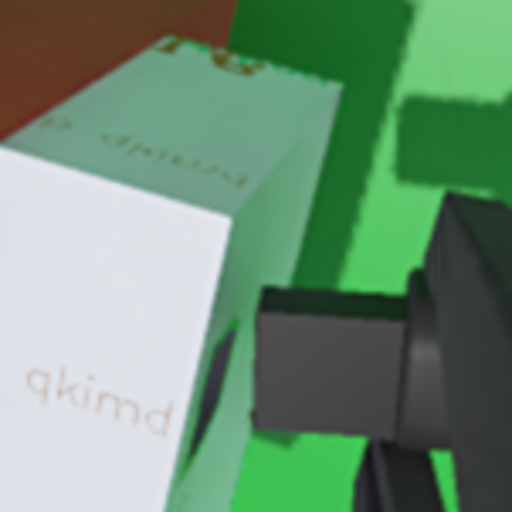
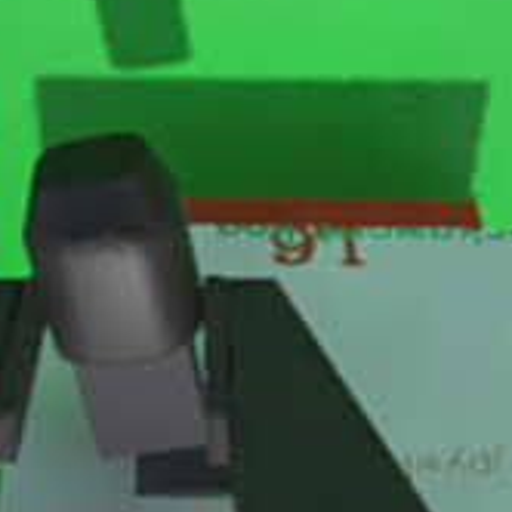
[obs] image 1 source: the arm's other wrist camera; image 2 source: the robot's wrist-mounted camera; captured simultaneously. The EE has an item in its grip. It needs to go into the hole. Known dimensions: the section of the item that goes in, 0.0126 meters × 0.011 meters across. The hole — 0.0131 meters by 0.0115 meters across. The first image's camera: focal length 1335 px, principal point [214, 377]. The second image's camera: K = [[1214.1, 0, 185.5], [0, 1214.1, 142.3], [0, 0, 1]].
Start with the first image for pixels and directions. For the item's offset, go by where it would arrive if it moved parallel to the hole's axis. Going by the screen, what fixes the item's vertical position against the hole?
Bring it lower
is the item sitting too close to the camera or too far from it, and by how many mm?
too close to the camera, 1.3 mm
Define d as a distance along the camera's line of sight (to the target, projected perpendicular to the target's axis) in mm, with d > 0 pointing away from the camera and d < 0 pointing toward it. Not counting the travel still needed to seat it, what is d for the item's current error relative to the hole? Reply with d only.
-1.3
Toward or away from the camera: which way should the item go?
Away from the camera
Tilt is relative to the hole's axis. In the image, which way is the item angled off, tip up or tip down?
Tip down
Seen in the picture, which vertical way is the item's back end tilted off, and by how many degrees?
Up, 14°
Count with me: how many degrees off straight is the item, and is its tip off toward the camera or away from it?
2 degrees, toward the camera.
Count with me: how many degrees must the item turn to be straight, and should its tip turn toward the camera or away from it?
2 degrees, away from the camera.
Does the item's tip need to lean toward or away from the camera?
It needs to lean away from the camera.
